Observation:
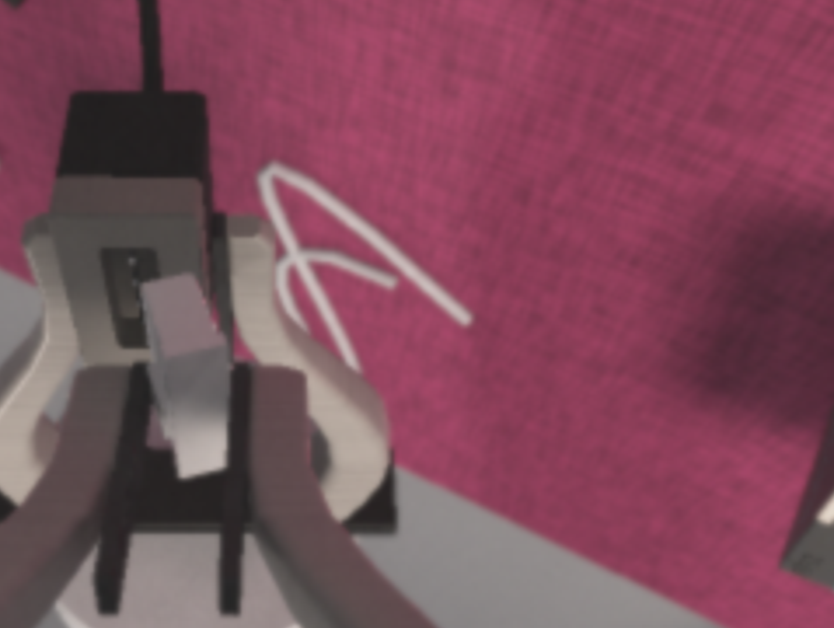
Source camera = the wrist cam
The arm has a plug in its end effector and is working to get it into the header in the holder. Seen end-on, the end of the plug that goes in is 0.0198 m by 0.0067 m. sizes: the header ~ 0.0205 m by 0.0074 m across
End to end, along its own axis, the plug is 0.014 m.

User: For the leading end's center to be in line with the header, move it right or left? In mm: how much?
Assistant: left, 5.4 mm
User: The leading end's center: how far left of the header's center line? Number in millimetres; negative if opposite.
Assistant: -5.4
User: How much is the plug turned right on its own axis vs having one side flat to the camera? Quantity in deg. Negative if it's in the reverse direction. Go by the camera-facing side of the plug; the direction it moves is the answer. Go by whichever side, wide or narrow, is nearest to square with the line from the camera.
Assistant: 9
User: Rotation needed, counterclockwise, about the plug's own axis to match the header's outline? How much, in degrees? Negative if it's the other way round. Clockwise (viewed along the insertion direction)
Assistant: 0
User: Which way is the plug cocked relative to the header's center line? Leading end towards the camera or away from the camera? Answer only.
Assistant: away
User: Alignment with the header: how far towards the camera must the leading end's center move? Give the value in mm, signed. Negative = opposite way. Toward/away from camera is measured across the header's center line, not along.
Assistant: -4.2
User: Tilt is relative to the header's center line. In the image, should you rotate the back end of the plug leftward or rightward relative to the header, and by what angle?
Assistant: Leftward, 17°
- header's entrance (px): (135, 301)
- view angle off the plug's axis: 44°
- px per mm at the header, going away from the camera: 4.9
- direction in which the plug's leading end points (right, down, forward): [-0.30, -0.71, 0.63]
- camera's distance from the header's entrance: 14.0 cm
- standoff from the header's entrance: 8.7 mm
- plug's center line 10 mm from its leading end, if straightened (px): (169, 400)
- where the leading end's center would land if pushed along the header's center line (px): (178, 284)
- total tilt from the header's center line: 19°
